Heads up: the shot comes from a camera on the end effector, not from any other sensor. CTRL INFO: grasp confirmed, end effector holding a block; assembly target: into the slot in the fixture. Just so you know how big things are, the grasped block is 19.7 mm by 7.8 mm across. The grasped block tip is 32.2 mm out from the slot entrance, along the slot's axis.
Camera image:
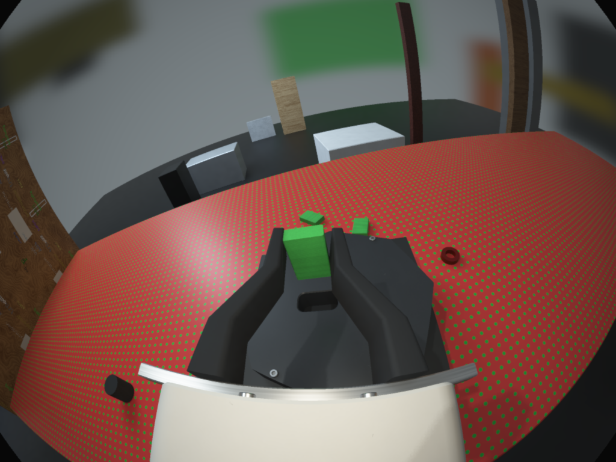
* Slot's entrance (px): (317, 300)
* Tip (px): (314, 272)
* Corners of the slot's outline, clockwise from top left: (298, 293), (337, 289), (338, 308), (297, 311)
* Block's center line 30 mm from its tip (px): (303, 234)
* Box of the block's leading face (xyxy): [297, 265, 331, 280]
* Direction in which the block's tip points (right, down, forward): [0.19, 0.73, 0.65]
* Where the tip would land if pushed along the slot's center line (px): (322, 302)
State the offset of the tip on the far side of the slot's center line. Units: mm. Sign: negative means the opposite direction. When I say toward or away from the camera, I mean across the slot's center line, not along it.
-3
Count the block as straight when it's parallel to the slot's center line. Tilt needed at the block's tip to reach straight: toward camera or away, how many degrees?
Toward, 3°
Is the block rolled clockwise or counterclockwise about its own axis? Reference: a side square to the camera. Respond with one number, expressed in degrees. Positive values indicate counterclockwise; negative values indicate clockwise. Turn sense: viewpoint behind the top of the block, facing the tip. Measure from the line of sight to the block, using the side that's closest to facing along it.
-11
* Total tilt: 3°
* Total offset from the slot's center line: 4 mm
